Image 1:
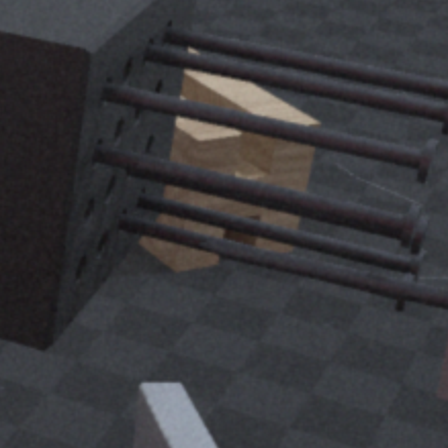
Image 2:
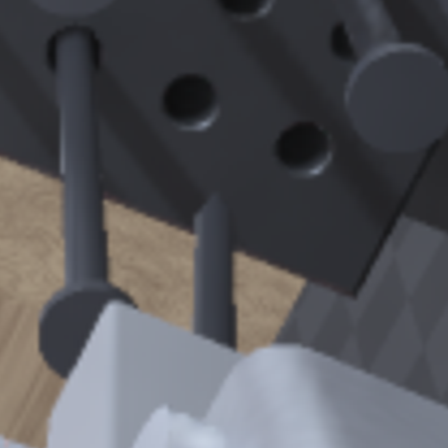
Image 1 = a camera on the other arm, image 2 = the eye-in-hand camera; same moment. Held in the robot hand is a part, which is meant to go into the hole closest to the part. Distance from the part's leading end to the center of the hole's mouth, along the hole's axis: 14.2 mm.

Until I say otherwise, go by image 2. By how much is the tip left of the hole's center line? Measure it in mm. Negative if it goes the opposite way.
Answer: -0.4

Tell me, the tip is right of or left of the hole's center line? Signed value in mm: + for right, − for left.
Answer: +0.4

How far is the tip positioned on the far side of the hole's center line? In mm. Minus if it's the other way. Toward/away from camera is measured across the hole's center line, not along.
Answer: +0.3

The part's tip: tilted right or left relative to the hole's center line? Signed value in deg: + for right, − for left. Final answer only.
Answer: +5

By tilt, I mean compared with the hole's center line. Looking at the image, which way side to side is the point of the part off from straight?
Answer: Right
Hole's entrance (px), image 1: [89, 212]
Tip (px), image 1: [198, 243]
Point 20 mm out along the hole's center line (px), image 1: [246, 251]
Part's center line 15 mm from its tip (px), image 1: [321, 271]
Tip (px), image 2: [215, 195]
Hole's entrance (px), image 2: [190, 102]
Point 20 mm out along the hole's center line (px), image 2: [216, 236]
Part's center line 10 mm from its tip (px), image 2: [214, 279]
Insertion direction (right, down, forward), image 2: [-0.07, -0.36, 0.93]
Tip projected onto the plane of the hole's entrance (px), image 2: [197, 104]
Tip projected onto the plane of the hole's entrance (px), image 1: [88, 215]
